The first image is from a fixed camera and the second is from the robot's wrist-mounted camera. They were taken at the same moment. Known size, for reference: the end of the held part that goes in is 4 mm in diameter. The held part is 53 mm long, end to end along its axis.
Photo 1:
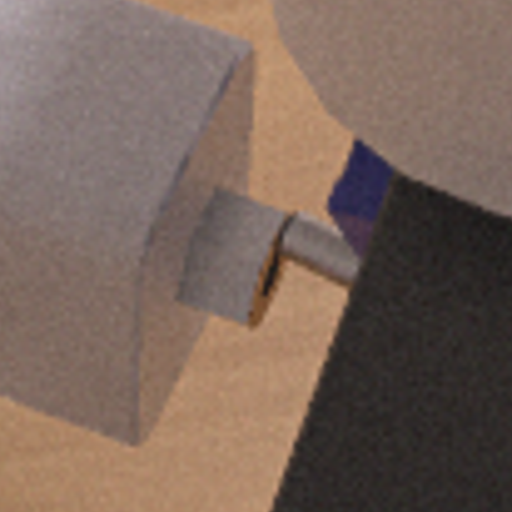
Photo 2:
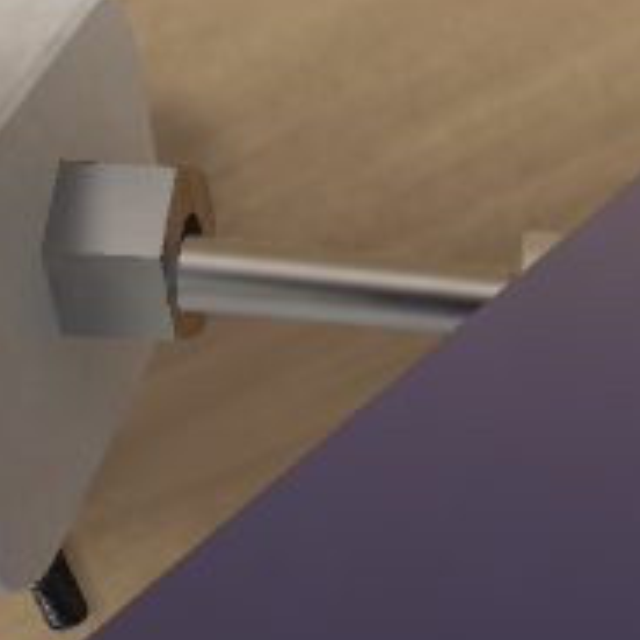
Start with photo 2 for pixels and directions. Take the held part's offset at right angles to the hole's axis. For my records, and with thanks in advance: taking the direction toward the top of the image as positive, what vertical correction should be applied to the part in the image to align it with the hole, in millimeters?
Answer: +1 mm
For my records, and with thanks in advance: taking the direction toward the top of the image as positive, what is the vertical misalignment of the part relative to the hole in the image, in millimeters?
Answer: -1 mm
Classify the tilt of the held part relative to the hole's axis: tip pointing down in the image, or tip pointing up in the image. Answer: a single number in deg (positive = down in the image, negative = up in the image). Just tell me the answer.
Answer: -3
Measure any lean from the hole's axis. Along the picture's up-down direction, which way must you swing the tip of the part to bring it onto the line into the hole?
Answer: Downward
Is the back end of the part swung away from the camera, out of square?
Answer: Yes
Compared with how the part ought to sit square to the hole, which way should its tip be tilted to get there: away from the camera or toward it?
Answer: Away from the camera
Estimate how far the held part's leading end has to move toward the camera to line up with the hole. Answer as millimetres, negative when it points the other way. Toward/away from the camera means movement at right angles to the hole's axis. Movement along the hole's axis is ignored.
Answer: -4
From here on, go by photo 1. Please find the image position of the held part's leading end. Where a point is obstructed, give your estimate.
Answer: [284, 229]
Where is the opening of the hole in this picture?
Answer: [271, 271]
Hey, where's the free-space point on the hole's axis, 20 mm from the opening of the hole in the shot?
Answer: [510, 360]
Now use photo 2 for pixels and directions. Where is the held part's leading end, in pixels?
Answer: [172, 271]
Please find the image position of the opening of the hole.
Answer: [191, 253]
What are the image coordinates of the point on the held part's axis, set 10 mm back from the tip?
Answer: [368, 291]
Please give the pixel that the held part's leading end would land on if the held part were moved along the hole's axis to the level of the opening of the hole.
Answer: [166, 271]
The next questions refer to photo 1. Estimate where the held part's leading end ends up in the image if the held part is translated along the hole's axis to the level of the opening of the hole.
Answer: [280, 227]
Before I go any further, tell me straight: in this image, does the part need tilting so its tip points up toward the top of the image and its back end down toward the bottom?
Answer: No
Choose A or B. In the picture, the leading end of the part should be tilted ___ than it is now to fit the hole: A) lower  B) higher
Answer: A
